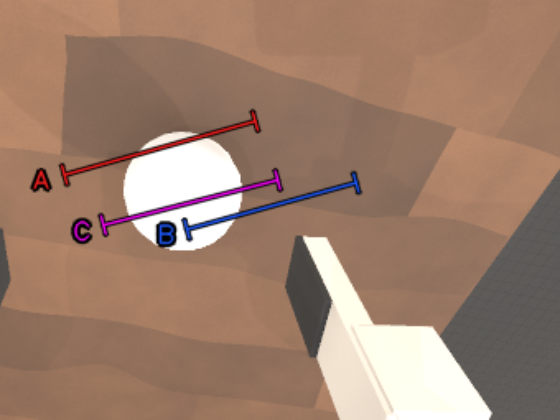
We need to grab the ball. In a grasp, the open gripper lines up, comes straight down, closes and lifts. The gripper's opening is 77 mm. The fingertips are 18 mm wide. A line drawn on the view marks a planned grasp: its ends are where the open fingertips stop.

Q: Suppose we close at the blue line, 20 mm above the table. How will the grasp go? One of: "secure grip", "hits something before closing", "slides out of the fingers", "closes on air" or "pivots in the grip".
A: hits something before closing
